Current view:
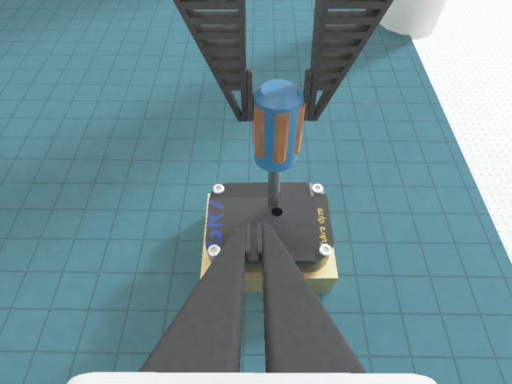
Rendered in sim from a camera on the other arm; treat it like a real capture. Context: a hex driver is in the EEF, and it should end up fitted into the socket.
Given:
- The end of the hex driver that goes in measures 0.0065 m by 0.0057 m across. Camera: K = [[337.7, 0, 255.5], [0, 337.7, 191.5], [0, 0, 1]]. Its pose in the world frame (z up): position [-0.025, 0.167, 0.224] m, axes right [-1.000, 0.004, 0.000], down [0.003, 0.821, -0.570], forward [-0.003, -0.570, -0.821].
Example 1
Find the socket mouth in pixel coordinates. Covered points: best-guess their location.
(277, 211)

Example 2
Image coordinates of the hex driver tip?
(272, 204)

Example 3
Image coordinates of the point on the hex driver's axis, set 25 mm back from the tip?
(274, 173)

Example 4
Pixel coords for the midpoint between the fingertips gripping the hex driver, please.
(277, 119)

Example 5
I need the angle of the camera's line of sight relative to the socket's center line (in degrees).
32°

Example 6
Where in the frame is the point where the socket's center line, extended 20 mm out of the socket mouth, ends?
(278, 192)

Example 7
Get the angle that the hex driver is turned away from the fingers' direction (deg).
12°

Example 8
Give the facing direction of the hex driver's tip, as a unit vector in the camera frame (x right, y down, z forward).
[0.00, 0.66, 0.75]

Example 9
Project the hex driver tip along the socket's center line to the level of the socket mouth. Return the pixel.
(272, 207)

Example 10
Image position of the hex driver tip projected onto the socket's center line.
(277, 208)

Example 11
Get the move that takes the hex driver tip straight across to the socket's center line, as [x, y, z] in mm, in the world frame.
[-2.5, 3.0, 0.0]

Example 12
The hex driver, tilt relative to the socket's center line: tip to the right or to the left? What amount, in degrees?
right, 1°

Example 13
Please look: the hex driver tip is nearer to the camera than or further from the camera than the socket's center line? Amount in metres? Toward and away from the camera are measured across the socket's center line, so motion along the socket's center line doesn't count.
further, 0.003 m

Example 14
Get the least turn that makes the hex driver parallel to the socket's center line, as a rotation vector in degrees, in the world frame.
[-7, 0, 0]

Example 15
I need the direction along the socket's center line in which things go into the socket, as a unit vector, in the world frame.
[0.00, 0.00, -1.00]

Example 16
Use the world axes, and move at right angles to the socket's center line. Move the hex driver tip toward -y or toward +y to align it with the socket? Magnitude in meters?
+y, 0.003 m

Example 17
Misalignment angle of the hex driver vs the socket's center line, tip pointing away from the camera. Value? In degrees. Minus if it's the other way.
-7

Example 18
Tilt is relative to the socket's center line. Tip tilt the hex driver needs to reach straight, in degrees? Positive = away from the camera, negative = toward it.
+7°
